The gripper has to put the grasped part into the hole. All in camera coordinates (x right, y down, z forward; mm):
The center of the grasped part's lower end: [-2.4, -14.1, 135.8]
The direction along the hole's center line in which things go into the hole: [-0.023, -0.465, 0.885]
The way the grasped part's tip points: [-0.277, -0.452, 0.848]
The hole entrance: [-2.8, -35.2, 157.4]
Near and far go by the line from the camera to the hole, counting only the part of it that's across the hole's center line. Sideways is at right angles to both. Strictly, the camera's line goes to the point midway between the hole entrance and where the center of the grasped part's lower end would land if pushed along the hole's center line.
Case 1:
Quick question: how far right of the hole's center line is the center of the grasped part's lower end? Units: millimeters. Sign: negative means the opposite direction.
-0.4

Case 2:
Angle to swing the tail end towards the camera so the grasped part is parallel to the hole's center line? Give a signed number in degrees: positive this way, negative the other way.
0.6

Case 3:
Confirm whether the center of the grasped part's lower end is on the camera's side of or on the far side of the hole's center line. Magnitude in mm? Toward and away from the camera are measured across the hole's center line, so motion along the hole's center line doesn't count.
far side, 8.6 mm

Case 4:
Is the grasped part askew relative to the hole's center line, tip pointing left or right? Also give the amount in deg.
left, 14.8°
